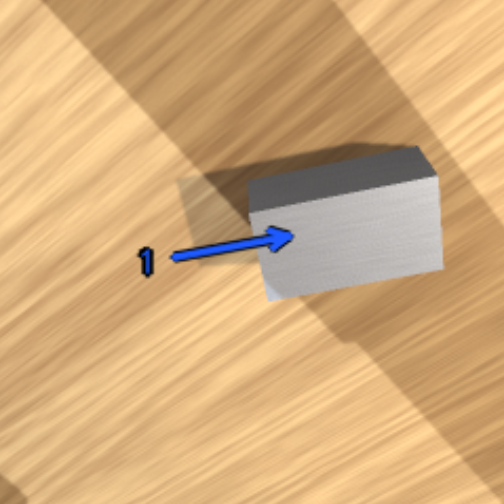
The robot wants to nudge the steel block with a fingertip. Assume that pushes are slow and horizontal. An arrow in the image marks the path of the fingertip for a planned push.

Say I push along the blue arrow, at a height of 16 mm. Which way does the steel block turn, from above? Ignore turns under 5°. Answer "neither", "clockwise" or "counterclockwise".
neither

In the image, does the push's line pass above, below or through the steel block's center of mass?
Through it

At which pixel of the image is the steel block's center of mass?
(343, 223)

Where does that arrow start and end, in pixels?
From (174, 257) to (288, 236)
